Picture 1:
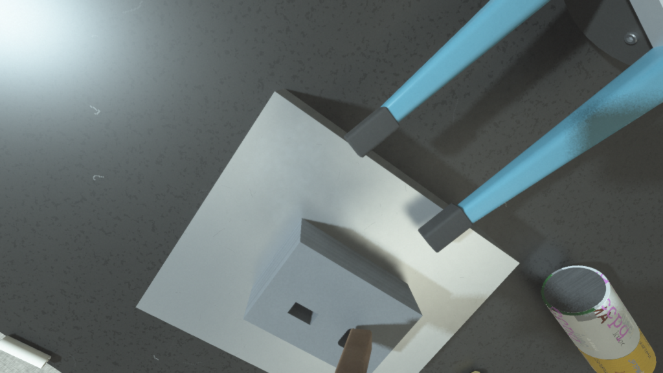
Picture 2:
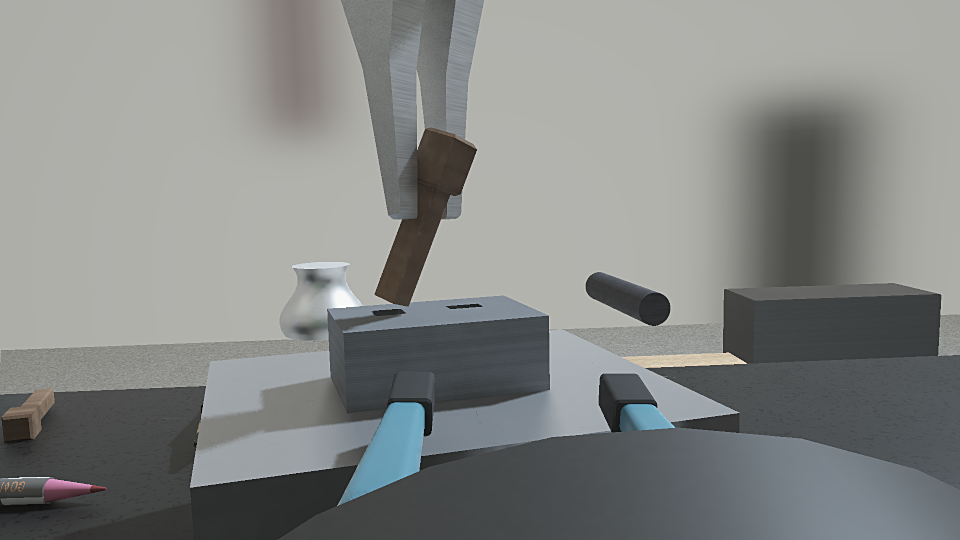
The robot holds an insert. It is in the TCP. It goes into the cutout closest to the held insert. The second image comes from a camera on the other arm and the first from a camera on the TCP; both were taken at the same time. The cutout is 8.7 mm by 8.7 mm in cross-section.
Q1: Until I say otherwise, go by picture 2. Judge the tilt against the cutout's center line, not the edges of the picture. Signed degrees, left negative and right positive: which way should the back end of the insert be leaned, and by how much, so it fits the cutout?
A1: -22°
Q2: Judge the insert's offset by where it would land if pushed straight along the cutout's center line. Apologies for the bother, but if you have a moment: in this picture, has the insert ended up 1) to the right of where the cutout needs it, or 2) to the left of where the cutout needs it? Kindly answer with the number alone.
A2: 1
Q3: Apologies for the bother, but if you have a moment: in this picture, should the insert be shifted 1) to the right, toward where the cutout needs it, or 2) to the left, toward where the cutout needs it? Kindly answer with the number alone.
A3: 2
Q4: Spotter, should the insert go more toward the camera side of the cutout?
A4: No
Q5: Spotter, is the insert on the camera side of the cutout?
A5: Yes
